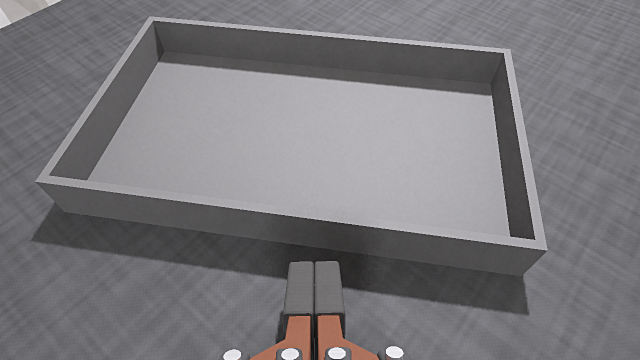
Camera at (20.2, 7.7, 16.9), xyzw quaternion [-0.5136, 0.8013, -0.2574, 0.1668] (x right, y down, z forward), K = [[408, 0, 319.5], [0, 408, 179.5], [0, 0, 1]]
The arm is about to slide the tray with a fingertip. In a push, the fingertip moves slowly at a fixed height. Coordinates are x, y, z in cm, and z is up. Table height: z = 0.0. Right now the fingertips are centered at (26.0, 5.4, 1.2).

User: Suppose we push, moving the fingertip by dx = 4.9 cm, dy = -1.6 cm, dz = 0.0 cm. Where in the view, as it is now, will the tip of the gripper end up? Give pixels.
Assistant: (303, 180)

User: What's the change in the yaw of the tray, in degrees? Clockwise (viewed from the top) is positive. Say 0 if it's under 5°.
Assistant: 0

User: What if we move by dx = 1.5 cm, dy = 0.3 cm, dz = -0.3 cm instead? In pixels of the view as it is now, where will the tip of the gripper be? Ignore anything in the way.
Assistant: (294, 259)

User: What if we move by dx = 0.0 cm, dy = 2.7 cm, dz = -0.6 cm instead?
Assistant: (252, 316)

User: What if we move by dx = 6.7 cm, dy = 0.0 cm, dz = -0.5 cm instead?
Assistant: (259, 169)

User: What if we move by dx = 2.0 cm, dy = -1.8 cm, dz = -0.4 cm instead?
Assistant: (332, 230)
